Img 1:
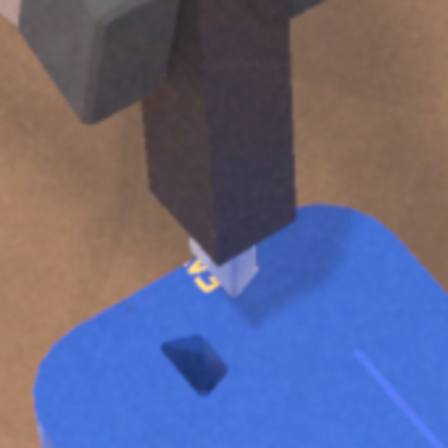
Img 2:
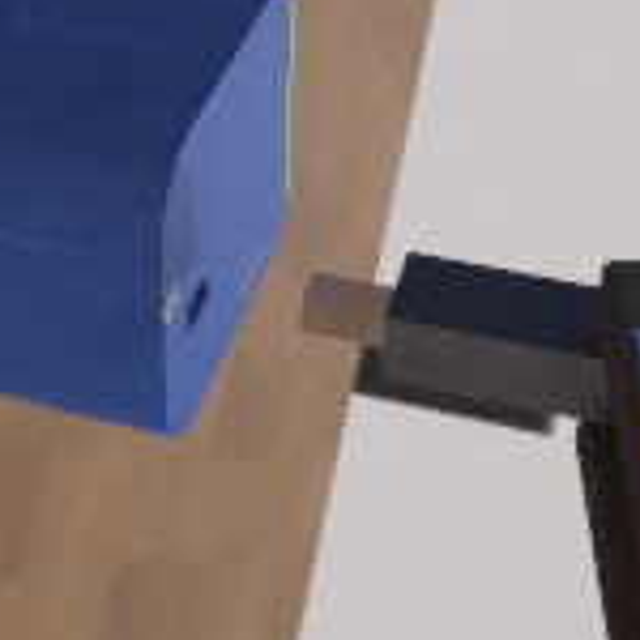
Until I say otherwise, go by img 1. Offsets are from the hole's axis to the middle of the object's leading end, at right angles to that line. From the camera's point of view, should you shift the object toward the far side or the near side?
The near side
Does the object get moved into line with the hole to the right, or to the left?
left
